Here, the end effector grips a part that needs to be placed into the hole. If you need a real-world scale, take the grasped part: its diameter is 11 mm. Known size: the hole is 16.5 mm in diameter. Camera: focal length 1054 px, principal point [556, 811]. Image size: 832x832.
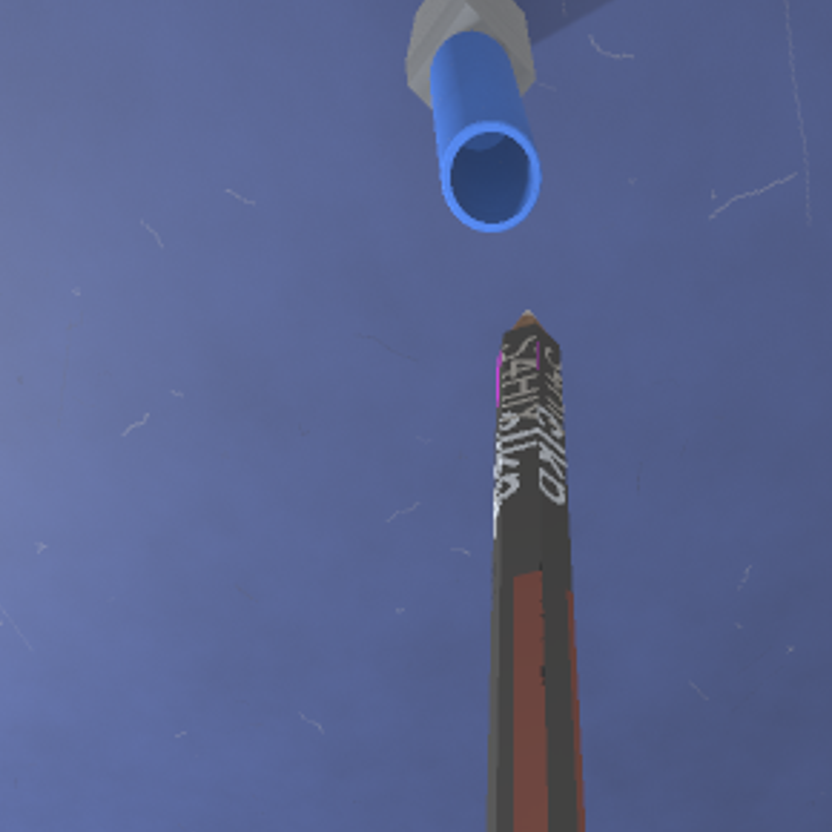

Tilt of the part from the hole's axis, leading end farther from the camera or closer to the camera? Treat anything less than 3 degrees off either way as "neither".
neither
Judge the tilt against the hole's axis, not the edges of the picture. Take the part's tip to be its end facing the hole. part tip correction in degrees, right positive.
-5.3
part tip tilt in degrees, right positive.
5.3
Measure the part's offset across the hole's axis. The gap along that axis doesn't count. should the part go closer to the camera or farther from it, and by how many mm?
closer to the camera, 7 mm
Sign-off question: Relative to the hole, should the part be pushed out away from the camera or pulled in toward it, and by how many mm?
In toward the camera, 7 mm
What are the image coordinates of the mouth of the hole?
[491, 179]
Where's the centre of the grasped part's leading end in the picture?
[527, 313]
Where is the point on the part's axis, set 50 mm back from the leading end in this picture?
[530, 474]
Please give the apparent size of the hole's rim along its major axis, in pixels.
92 px
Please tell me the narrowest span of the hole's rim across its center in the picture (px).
82 px
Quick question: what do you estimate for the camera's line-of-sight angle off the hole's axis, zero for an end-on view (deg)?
18.3 degrees
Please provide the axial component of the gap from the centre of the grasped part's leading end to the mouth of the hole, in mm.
44 mm
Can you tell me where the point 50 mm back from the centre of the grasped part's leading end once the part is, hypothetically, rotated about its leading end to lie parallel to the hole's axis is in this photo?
[560, 465]
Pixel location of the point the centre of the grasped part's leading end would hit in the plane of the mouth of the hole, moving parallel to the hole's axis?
[506, 217]
